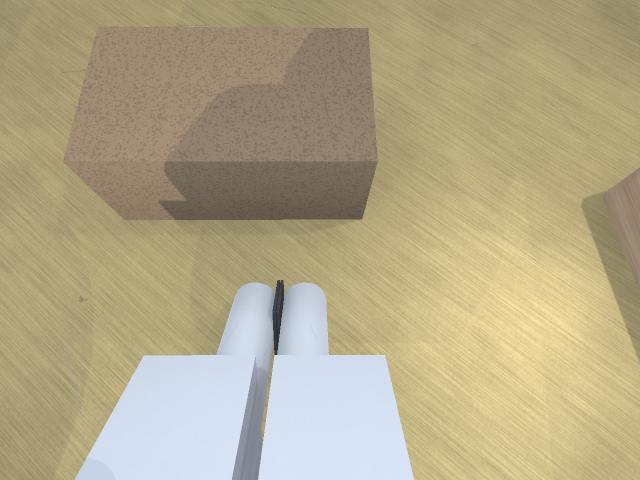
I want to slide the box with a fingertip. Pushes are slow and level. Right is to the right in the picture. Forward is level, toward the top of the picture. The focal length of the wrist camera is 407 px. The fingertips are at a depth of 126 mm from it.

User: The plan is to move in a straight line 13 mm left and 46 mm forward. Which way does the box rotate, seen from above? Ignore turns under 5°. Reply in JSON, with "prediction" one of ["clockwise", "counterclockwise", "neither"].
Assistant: {"prediction": "neither"}

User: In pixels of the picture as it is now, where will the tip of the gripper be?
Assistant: (249, 172)

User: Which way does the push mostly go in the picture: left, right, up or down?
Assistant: up

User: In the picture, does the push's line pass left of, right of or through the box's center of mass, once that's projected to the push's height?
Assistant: Through it
